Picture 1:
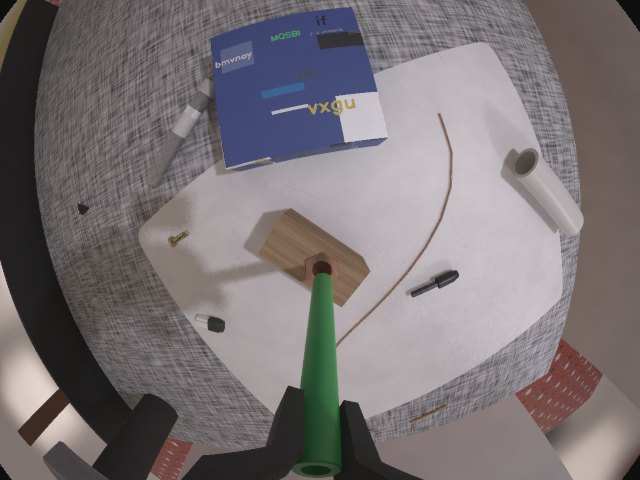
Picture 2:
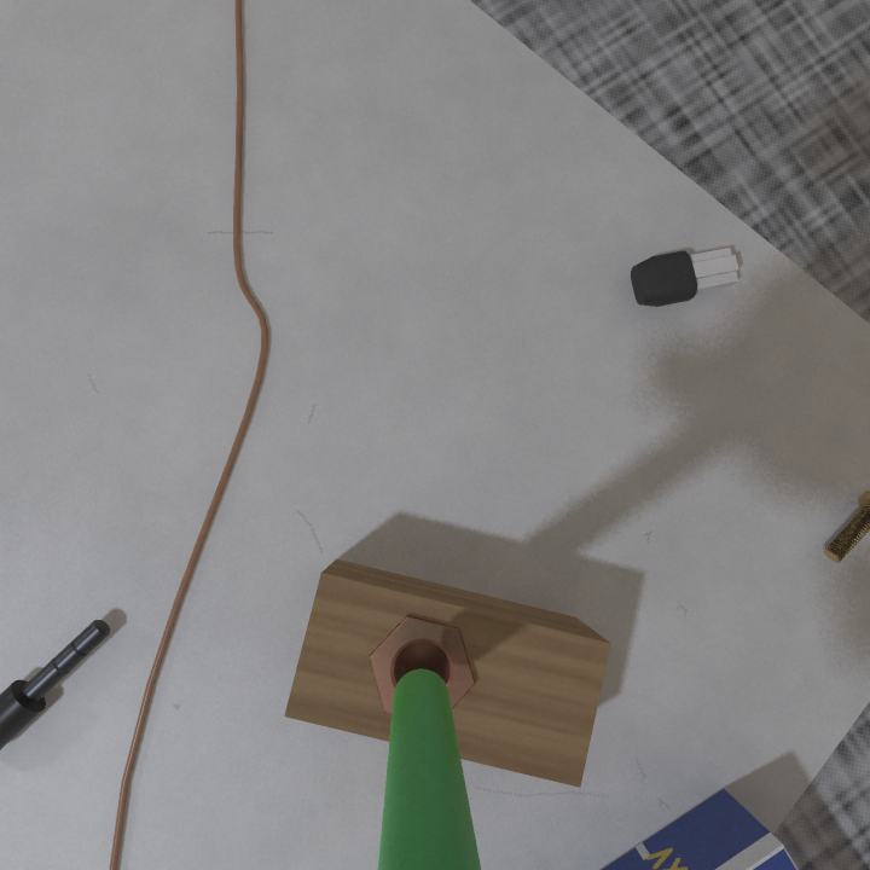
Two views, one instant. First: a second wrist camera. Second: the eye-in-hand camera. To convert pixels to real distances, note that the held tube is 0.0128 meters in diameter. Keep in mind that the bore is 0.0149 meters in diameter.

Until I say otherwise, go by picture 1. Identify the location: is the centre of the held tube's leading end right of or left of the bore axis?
right
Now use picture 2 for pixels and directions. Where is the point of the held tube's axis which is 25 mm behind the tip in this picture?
[422, 733]
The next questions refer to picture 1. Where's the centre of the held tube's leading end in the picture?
[322, 281]
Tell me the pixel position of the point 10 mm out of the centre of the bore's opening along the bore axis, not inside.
[321, 275]
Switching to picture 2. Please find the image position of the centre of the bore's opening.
[422, 671]
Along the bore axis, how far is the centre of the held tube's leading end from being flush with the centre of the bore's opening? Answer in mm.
22.1 mm
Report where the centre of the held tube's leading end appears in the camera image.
[421, 697]
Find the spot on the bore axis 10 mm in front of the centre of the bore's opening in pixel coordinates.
[423, 681]
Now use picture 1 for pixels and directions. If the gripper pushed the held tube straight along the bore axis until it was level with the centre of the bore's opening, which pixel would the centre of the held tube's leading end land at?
[322, 270]
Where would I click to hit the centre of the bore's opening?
[321, 270]
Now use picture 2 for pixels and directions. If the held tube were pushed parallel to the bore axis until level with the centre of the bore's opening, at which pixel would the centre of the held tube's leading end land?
[419, 673]
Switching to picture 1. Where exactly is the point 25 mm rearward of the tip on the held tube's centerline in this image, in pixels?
[321, 298]
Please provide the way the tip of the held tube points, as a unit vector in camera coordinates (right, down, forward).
[0.03, -0.24, 0.97]
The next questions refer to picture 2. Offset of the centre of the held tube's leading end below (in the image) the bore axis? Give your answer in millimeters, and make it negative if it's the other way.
0.5
